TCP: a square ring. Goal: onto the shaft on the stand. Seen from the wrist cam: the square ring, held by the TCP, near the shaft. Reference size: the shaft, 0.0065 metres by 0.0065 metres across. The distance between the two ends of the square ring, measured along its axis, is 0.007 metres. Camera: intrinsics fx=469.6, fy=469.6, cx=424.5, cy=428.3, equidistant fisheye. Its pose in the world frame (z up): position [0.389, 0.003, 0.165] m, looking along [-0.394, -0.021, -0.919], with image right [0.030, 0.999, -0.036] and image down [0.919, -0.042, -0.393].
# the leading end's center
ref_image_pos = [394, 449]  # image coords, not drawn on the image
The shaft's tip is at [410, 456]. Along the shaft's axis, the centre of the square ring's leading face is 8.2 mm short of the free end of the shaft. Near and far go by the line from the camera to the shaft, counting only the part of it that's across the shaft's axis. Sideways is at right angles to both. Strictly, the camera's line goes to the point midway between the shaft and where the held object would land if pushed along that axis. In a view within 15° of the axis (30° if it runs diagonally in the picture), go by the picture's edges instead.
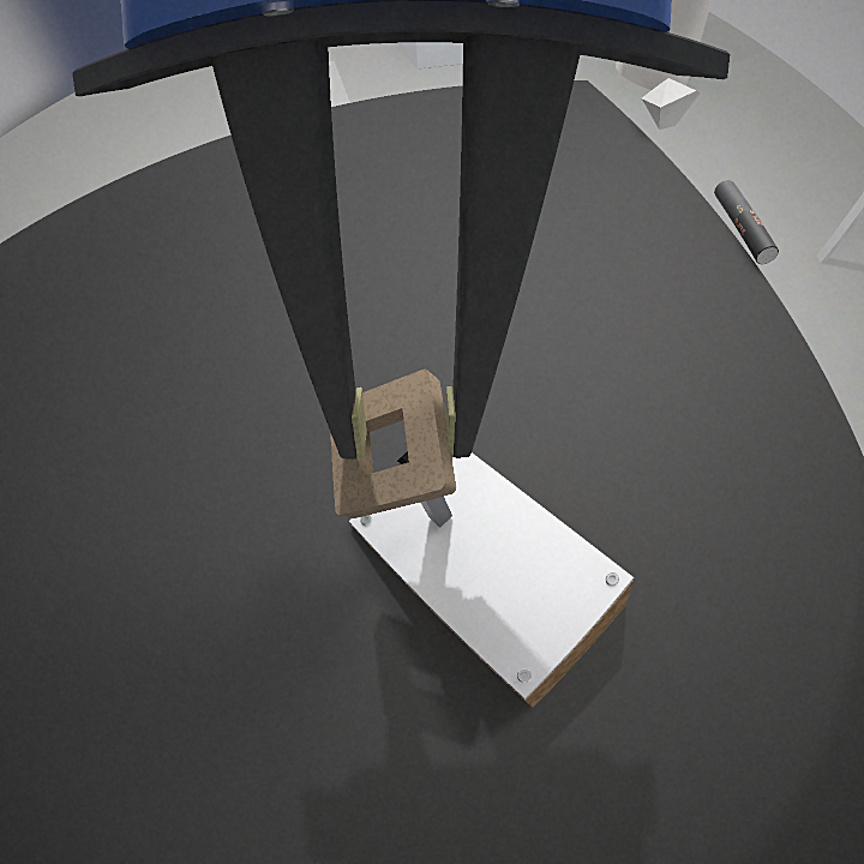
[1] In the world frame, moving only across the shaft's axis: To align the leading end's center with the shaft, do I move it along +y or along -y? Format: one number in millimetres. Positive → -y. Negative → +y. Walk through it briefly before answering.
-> Move right ≈ 3.0 mm, along [-0.42, 0.90, 0.09]
Move farther from the camera ≈ 1.1 mm, along [-0.88, -0.38, -0.28]
y: 3.0 × 0.9 + 1.1 × -0.38 = 2.3 mm
Answer: -2.3
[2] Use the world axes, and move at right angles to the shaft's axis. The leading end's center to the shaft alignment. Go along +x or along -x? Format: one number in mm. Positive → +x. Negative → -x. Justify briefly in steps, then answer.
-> Move right ≈ 3.0 mm, along [-0.42, 0.90, 0.09]
Move farther from the camera ≈ 1.1 mm, along [-0.88, -0.38, -0.28]
x: 3.0 × -0.42 + 1.1 × -0.88 = -2.2 mm
Answer: -2.2
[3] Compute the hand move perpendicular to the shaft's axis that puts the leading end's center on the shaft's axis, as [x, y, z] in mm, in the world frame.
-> [-2.3, 2.3, 0.0]
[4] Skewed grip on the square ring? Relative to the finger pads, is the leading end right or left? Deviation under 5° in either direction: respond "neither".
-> right
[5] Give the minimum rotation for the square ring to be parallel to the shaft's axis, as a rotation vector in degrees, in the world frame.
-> [-14, -14, -6]
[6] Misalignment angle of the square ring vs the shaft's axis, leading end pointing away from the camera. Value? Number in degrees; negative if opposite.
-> 8
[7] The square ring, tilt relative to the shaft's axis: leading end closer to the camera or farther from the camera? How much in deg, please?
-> farther, 8°
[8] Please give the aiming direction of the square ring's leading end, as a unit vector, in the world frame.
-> [-0.05, 0.44, -0.90]
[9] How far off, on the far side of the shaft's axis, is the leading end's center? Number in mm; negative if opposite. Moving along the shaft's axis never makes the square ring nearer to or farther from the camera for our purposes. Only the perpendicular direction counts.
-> -1.1
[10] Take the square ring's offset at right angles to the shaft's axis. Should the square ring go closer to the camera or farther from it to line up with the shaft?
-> Farther
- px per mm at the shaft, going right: 3.4
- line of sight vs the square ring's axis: 35°
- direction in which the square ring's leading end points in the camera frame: [0.47, 0.29, 0.84]
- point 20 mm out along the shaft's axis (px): [390, 417]
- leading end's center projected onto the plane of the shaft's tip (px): [402, 464]
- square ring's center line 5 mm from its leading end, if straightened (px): [389, 439]
